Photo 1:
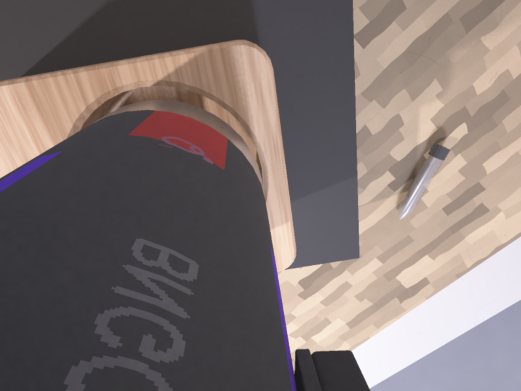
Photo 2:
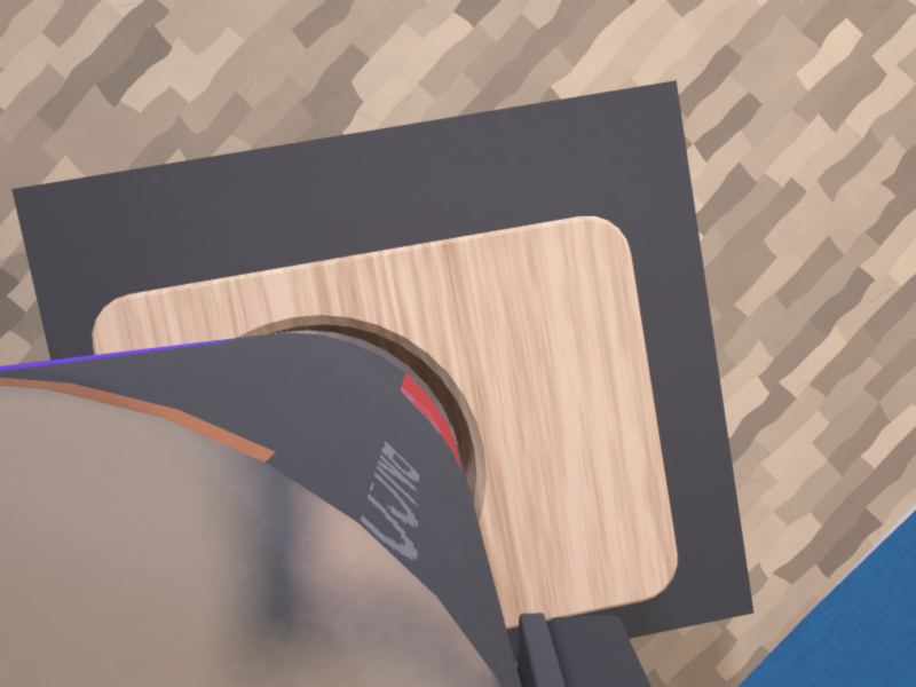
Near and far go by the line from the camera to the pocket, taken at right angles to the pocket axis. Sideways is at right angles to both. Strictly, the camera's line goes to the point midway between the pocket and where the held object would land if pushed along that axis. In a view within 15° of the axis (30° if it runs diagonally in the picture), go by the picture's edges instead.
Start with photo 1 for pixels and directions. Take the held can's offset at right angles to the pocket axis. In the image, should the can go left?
Yes

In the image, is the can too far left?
No

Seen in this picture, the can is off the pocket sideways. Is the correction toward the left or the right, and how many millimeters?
Toward the left, 1.9 mm
